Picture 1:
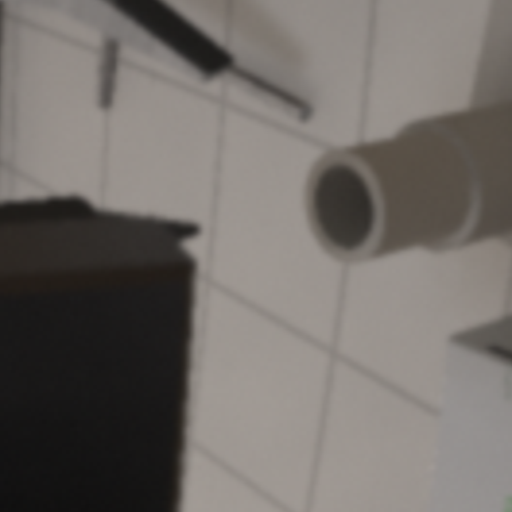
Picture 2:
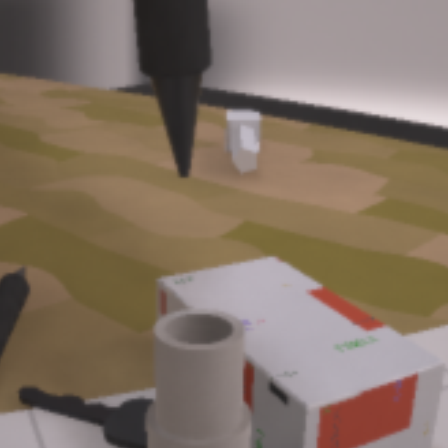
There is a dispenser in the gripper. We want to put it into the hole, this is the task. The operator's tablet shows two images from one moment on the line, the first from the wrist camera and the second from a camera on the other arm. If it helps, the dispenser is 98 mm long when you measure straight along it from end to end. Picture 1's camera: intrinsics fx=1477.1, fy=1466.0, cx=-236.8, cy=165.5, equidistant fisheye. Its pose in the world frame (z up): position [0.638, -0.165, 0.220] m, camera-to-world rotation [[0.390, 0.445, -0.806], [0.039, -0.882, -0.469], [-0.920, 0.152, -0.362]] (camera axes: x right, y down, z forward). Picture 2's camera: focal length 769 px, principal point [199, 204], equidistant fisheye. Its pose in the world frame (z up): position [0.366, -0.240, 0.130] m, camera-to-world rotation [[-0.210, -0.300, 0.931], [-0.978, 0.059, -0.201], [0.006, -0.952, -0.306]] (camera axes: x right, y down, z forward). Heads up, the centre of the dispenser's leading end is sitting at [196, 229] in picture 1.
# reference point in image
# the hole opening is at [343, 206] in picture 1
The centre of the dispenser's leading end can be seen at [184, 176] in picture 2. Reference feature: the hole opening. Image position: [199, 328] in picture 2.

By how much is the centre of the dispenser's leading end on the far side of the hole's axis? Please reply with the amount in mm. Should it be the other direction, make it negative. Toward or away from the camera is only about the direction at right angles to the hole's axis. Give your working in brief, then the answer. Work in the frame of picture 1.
Picture 1: tip at [196, 229], hole at [343, 206]
Picture 2: tip at [184, 176], hole at [199, 328]
Let g be the gap along the axis, d the offset away from picture 1's camera, and s the offset downward in picture 1
s ≈ -1.7 mm
In picture 1 it looks 21.4 mm out along the axis: 0.73 g + 0.68 d = 21.4
In picture 2 it looks 28.2 mm out along the axis: 0.89 g - 0.3 d + 0.34 s = 28.2
Solving: g = 31.5 mm, d = -2.4 mm
Answer: -2.4

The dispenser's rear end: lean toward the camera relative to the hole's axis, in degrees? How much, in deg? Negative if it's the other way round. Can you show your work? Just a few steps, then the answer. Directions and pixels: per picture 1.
Tip at [196, 229]
10 mm back along its center line: [141, 235]
If it were straight, that would be at [141, 241]
The difference has a component of 1.1 px toward the camera
At about 4.1 px/mm, that's 1.1 / 4.1 = 0.3 mm
Its rear end leans asin(0.3 / 10) = 2° that way, so its tip points away from the camera
Answer: 2
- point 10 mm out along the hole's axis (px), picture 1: [297, 217]
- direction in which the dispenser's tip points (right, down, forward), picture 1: [0.92, -0.06, 0.38]
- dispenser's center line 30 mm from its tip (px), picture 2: [171, 15]
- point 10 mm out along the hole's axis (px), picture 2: [199, 282]
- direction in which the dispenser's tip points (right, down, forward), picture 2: [0.07, 0.93, 0.35]
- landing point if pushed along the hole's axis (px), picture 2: [184, 327]
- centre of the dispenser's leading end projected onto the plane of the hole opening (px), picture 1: [351, 193]

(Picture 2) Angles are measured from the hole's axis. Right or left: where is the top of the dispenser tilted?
left

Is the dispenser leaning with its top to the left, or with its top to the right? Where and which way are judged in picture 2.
Top to the left
